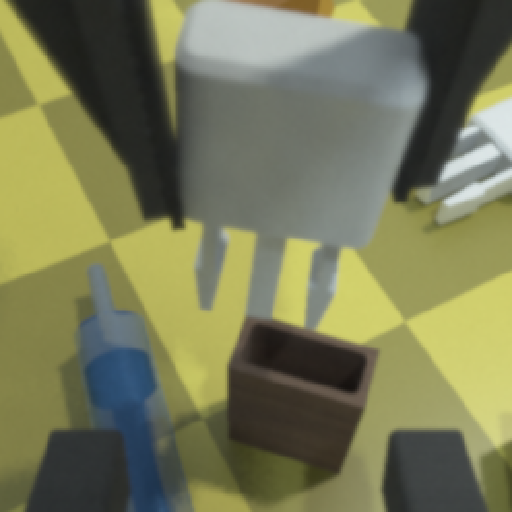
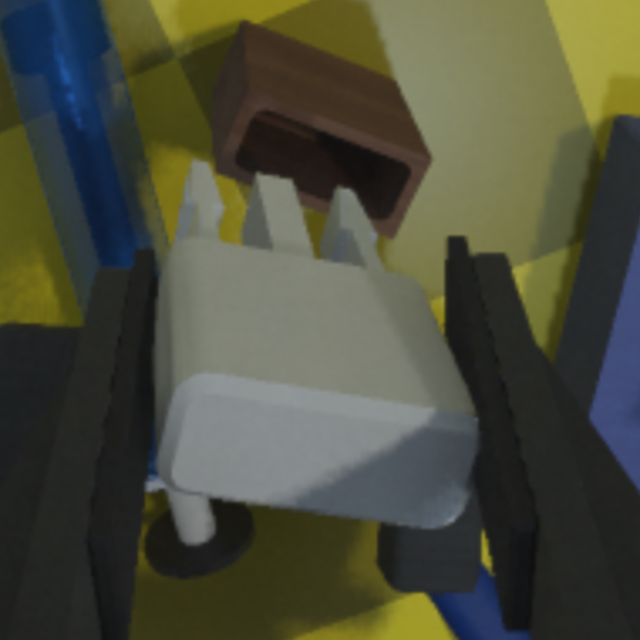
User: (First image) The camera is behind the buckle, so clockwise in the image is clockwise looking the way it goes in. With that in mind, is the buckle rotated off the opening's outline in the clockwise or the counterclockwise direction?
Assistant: It's rotated off in the counterclockwise direction.
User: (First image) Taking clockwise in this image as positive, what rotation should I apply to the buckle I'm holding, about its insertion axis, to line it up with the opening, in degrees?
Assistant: +9°
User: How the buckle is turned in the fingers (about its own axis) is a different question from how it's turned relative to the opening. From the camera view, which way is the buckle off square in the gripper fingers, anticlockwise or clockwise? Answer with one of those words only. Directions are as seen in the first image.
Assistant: clockwise
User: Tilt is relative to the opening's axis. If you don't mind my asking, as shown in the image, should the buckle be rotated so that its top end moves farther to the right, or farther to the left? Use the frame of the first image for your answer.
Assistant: Its top end should move 3° farther to the left.
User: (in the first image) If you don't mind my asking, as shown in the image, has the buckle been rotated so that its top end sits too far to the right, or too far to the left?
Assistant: Its top end sits 3° too far to the right.
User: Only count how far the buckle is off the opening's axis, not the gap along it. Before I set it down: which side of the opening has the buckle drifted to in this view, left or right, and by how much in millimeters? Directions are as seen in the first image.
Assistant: Left, 7.3 millimeters
